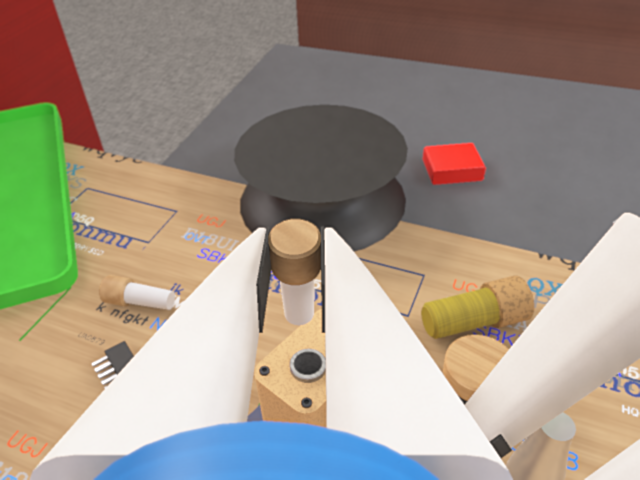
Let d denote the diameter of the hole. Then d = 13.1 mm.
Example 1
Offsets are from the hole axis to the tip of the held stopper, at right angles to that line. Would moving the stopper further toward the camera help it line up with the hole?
No
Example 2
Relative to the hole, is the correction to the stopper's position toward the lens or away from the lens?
Away from the lens
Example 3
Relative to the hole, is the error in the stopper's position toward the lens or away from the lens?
Toward the lens
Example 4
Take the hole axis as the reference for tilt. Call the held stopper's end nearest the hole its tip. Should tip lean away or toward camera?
toward
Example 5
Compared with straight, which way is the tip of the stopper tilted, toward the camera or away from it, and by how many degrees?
Away from the camera, 6°
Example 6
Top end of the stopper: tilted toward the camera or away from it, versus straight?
Toward
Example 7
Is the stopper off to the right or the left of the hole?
It's off to the left.
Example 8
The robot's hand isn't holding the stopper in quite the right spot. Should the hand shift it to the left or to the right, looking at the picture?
It should shift it to the right.
